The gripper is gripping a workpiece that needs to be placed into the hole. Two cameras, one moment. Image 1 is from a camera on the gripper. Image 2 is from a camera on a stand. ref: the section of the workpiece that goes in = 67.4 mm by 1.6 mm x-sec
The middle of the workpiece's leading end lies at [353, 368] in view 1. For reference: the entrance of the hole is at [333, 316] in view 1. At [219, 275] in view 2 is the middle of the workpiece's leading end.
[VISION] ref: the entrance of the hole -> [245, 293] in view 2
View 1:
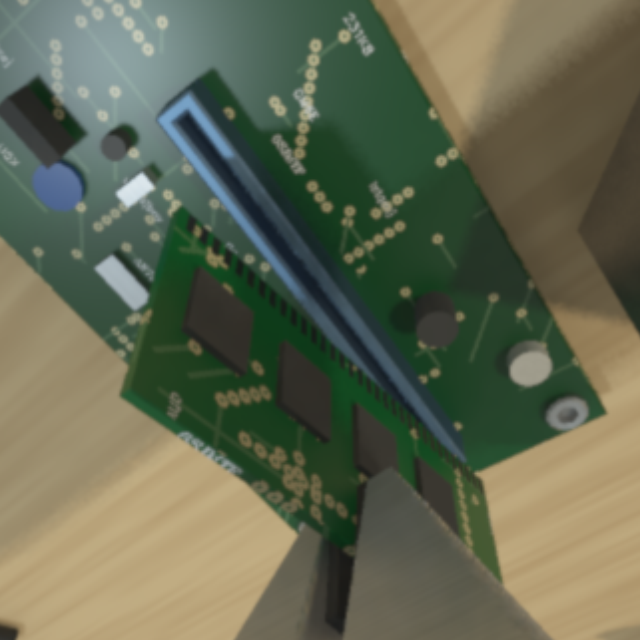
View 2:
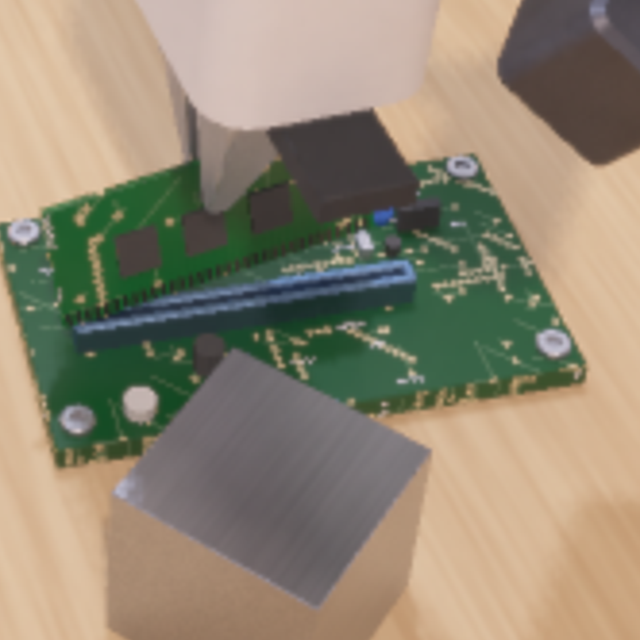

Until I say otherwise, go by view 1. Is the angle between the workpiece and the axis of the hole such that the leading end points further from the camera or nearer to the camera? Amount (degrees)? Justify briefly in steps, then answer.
If it were straight, the workpiece would be seen about 33° from end-on
It's seen about 41° from end-on
Its rear end leans 41 - 33 = 8° further from the camera, so its leading end points nearer to the camera
So: Nearer, 8 degrees

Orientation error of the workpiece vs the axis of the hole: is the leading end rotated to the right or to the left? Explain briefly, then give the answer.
Leading end at [353, 368]
20 mm back along its center line: [358, 472]
If it were straight, that would be at [352, 456]
The difference has a component of 6.5 px to the right
At about 8.03 px/mm, that's 6.5 / 8.03 = 0.8 mm
Its rear end leans asin(0.8 / 20) = 2° that way, so its leading end points to the left
So: Left

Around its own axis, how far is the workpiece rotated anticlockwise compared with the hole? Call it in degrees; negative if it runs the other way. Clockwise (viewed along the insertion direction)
6

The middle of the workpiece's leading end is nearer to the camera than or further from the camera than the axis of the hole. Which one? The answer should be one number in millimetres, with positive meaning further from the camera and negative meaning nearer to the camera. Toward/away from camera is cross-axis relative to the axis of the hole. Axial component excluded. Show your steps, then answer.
View 1: leading end at [353, 368], hole at [333, 316]
View 2: leading end at [219, 275], hole at [245, 293]
Let g be the gap along the axis, d the offset away from view 1's camera, and s the offset to the right in view 1
s ≈ 3.2 mm
In view 1 it looks 7.2 mm out along the axis: 0.49 g + 0.87 d - 0.03 s = 7.2
In view 2 it looks 3.1 mm out along the axis: 0.68 g + 0.2 d - 0.71 s = 3.1
Solving: g = 6.5 mm, d = 4.7 mm
So: 4.7
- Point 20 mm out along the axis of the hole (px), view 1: [329, 394]
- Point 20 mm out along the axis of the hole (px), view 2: [251, 225]
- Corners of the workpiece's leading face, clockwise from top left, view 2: [67, 322], [366, 224], [369, 229], [70, 328]
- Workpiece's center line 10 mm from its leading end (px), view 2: [215, 241]
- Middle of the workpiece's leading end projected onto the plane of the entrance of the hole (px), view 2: [218, 297]
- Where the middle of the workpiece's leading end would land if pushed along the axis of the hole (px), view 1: [354, 344]
